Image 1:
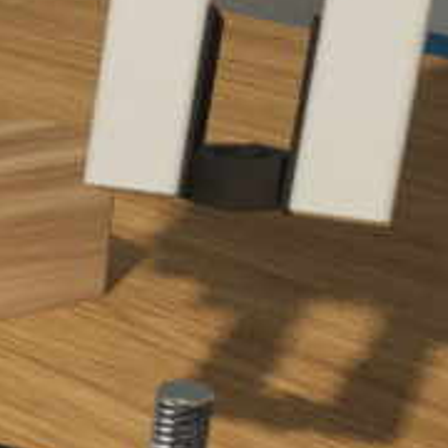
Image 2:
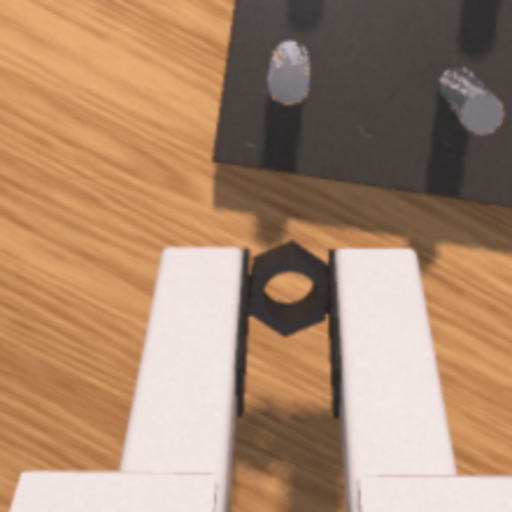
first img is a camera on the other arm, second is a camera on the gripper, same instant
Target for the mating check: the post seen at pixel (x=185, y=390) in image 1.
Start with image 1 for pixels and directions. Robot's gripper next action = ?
Swing the grasped component's tail end 4 deg right, pivoting on its leading end. Move the grasped component 0.4 cm left and 3.0 cm towards the camera. Then slide it straight on.
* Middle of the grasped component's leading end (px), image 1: (238, 200)
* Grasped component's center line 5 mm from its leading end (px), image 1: (241, 165)
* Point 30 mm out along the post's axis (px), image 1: (215, 162)
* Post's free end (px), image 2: (288, 84)
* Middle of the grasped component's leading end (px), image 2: (287, 278)
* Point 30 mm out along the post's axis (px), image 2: (286, 126)
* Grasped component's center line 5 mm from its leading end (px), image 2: (289, 292)
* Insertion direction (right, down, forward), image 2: [0.02, -0.22, 0.98]
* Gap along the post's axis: 1.8 cm
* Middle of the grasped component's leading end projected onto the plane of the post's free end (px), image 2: (288, 239)
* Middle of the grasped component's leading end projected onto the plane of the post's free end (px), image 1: (222, 318)
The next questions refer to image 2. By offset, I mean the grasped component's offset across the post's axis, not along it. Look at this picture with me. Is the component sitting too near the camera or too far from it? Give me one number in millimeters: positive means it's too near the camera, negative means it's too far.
-30 mm
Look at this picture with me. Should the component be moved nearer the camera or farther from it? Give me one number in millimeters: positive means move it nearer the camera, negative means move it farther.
+30 mm
